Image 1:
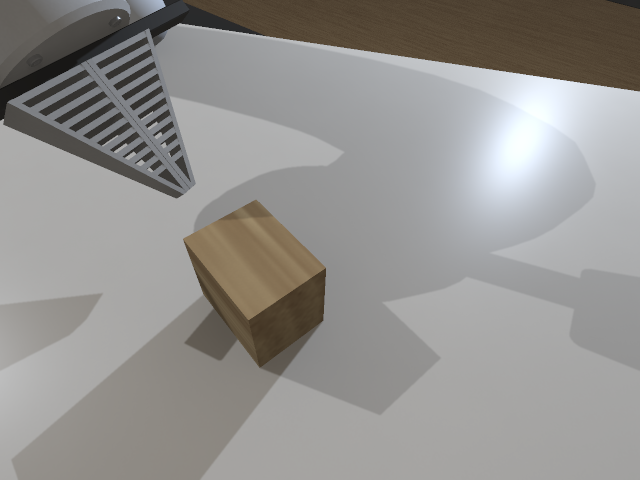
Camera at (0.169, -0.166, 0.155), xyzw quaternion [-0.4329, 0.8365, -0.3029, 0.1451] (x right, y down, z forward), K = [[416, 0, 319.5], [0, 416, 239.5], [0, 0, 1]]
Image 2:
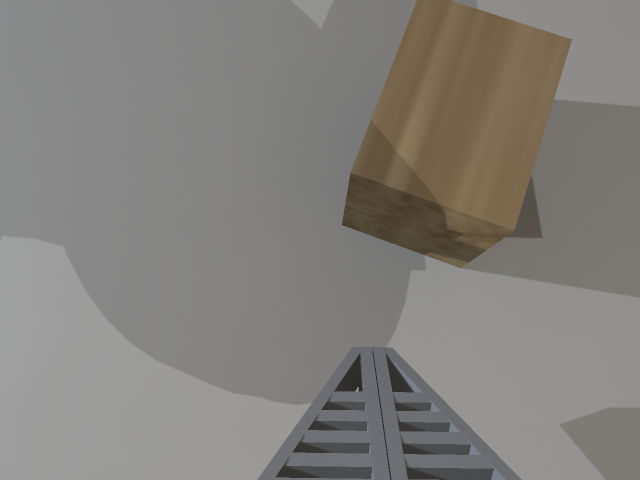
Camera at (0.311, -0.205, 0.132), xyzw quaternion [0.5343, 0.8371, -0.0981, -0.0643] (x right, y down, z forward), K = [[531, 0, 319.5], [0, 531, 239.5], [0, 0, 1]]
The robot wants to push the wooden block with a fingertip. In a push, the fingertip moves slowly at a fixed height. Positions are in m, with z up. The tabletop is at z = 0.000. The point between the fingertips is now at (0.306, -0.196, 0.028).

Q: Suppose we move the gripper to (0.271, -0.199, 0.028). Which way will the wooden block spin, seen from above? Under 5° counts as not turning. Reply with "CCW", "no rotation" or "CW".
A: no rotation

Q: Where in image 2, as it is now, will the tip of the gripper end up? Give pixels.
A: (425, 197)

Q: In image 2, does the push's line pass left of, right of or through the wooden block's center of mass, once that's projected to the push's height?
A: Through it
